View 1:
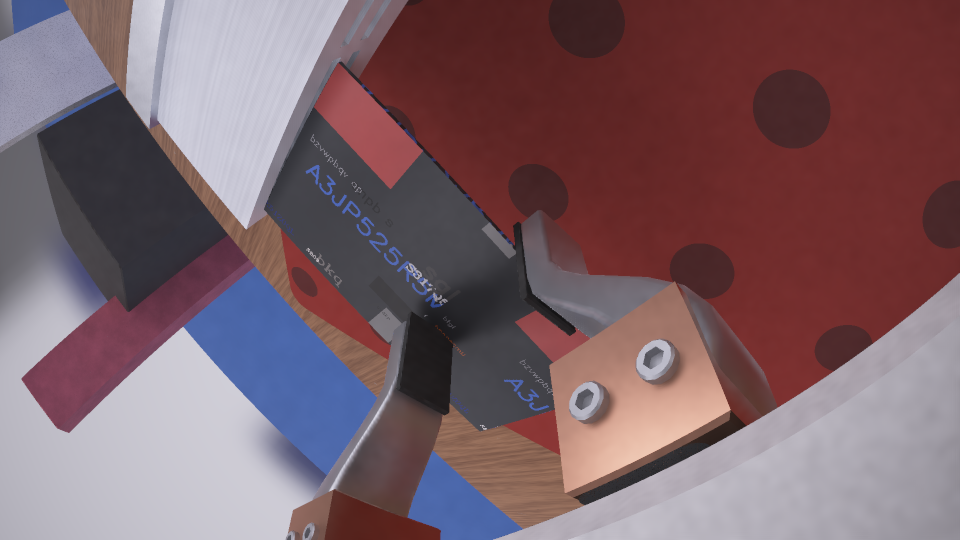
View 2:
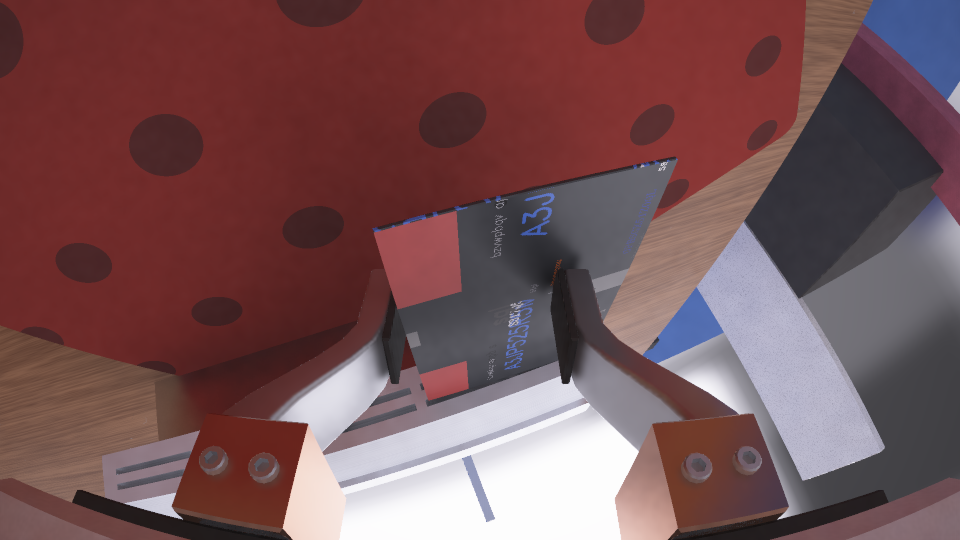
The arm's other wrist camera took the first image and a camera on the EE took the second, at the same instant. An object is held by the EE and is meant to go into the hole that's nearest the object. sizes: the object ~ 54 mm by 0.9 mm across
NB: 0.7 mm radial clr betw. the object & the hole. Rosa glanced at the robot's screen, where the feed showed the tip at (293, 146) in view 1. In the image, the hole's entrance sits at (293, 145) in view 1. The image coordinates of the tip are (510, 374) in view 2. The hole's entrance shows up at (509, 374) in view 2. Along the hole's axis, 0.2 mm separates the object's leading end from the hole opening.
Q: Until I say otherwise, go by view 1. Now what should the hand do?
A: Roll the object 2 degrees counterclockwise, as seen from its tail end. Then push it straight in.

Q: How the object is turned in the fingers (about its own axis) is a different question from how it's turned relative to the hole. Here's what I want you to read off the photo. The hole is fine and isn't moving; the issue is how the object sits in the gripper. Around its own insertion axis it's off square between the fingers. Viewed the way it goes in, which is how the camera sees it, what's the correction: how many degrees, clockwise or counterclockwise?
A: 18 degrees clockwise

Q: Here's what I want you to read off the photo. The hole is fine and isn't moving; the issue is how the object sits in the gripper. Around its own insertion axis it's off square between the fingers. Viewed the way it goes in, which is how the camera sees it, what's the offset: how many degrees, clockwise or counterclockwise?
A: 18 degrees counterclockwise

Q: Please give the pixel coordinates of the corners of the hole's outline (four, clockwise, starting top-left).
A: (332, 60), (341, 57), (270, 204), (263, 208)

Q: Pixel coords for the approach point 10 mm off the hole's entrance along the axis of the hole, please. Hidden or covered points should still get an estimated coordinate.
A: (321, 176)

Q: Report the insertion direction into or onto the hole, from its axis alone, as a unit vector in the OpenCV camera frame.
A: [-0.68, -0.72, -0.14]

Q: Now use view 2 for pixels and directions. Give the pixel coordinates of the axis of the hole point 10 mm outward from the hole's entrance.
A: (511, 363)

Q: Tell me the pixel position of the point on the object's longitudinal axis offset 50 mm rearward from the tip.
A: (523, 297)

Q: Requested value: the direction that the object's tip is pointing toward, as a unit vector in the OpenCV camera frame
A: [0.00, 0.53, 0.85]

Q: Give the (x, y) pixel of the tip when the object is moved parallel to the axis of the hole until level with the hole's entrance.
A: (510, 374)

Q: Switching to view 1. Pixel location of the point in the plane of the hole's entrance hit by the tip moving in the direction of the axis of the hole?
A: (293, 146)
